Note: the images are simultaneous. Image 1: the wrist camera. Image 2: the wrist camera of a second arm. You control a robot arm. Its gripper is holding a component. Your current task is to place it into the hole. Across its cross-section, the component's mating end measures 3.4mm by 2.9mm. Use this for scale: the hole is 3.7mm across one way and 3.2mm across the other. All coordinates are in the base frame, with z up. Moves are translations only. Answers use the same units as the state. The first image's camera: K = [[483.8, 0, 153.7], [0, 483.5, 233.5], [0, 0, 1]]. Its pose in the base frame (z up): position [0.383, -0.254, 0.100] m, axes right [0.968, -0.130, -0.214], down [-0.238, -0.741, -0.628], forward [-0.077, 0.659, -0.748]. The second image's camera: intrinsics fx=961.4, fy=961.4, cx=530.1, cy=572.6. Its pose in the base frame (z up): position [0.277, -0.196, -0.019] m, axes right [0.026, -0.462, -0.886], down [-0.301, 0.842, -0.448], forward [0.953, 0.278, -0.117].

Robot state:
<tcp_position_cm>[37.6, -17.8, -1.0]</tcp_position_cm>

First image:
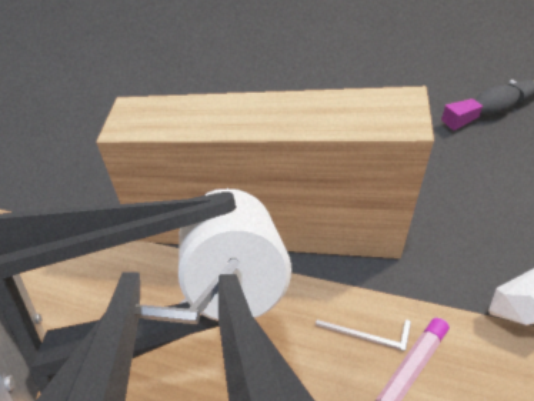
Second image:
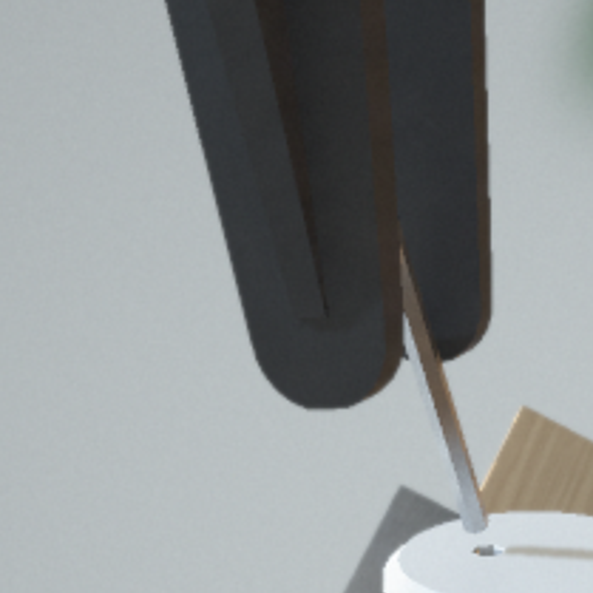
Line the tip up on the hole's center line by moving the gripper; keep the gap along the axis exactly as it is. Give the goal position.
[37.6, -17.9, -1.1]
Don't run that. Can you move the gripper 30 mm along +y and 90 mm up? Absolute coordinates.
[37.6, -14.8, 8.0]
